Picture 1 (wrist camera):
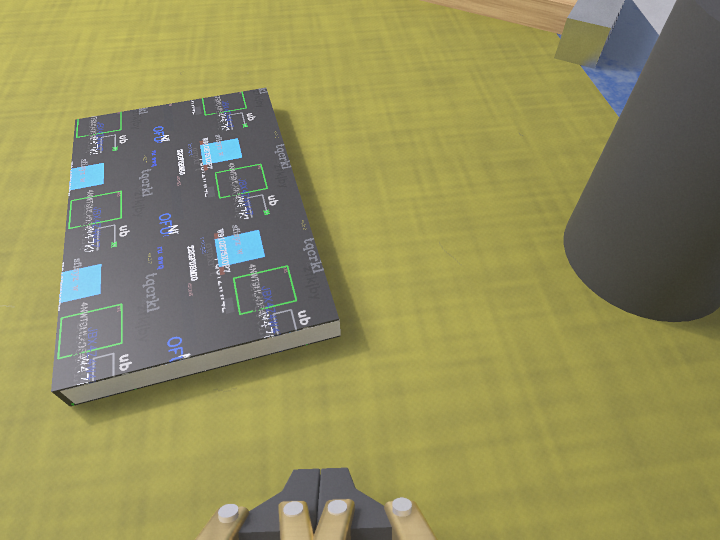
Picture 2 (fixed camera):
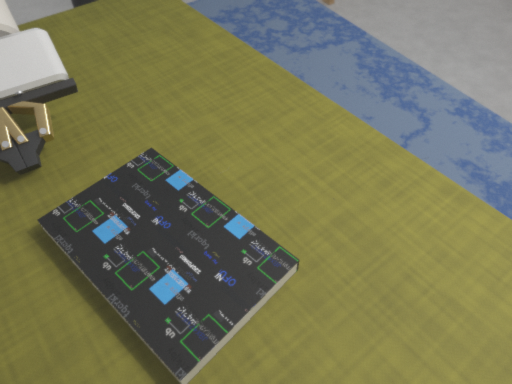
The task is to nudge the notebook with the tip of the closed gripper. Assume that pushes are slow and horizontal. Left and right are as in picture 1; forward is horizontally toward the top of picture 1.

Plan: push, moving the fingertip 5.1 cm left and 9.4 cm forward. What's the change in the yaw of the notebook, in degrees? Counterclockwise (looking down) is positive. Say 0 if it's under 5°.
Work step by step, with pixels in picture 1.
The push goes from (321, 495) to (203, 236).
In picture 1, it goes mostly up.
The center of mass is at (189, 212).
The push's line passes through the center of mass.
Pushing up, through the center of mass, slides it with almost no turn.
Answer: 0

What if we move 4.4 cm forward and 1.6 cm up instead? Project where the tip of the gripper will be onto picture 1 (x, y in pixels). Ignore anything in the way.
(325, 326)
